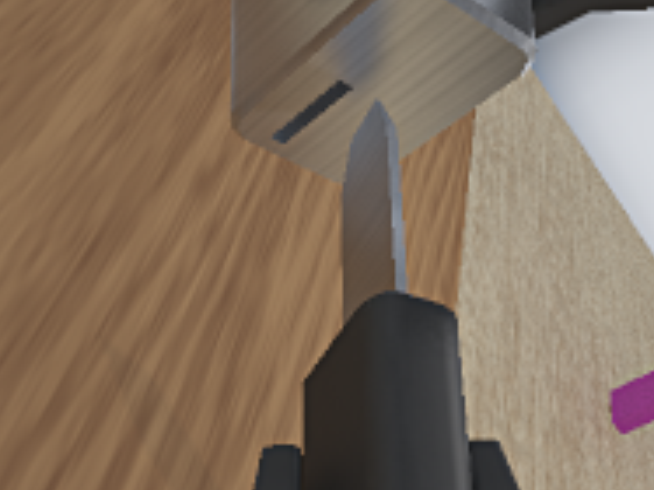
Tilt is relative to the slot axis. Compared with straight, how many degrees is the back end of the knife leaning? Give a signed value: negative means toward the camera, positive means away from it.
-10°

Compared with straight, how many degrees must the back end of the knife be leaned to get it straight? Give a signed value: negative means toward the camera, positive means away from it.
+10°

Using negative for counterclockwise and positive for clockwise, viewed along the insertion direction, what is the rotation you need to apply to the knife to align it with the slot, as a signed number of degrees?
+16°

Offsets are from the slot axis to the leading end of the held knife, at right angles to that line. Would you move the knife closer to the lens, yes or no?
No

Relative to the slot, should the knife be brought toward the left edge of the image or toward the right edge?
It should be brought toward the left edge.
